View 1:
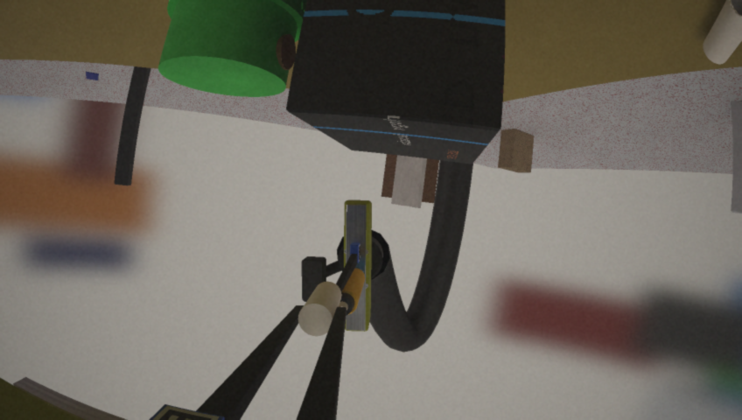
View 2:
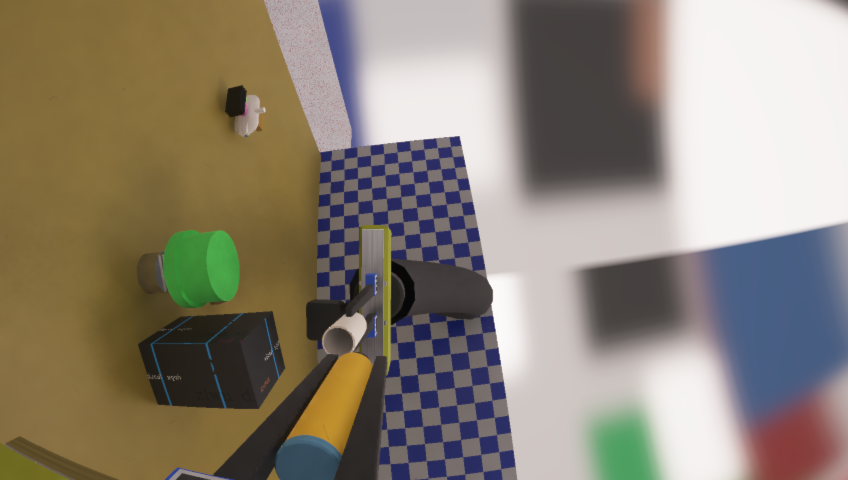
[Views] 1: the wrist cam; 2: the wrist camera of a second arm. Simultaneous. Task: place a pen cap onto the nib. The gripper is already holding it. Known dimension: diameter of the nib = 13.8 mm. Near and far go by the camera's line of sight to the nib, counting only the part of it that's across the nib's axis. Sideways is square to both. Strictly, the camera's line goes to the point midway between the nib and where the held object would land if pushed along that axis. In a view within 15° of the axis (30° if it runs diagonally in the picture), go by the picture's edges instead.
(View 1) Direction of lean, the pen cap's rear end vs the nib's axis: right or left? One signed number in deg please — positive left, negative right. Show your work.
Leading end at (327,294)
30 mm back along its center line: (320,309)
If it were straight, that would be at (318,309)
The difference has a component of 2.0 px right
At about 1.96 px/mm, that's 2.0 / 1.96 = 1.0 mm
Its rear end leans asin(1.0 / 30) = 2° that way, so its leading end points left
Final answer: -2
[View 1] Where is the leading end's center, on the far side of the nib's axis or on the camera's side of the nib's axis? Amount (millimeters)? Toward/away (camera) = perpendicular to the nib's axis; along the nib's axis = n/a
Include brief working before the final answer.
Leading end at (327,294), nib at (341,309)
Gap along the axis ≈ 4.5 mm
Pushed straight on, it lands at (329,292)
Its miss has a component of 9.4 px towards the camera
Scale that way ≈ 1.55 px/mm
Offset = 9.4 / 1.55 = 6.1 mm
Final answer: 6.1 mm to the camera's side
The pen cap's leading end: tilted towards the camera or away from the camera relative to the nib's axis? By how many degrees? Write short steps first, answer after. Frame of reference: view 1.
Leading end at (327,294)
30 mm back along its center line: (320,309)
If it were straight, that would be at (318,309)
The difference has a component of 1.2 px towards the camera
At about 1.81 px/mm, that's 1.2 / 1.81 = 0.7 mm
Its rear end leans asin(0.7 / 30) = 1° that way, so its leading end points away from the camera
Final answer: 1° away
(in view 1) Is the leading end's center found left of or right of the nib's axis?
Left
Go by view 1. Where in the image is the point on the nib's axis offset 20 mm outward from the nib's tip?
(336,320)
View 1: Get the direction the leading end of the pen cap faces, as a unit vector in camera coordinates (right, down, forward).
[0.01, -0.02, 1.00]
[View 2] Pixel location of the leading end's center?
(338,342)
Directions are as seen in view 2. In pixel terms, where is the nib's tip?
(359,360)
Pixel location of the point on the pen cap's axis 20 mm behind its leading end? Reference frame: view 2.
(345,334)
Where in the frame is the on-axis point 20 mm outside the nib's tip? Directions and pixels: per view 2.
(364,349)
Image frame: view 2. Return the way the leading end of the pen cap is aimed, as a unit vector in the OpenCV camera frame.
[0.02, -0.04, -1.00]
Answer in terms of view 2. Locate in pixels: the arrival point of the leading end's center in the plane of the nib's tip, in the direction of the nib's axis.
(336,344)
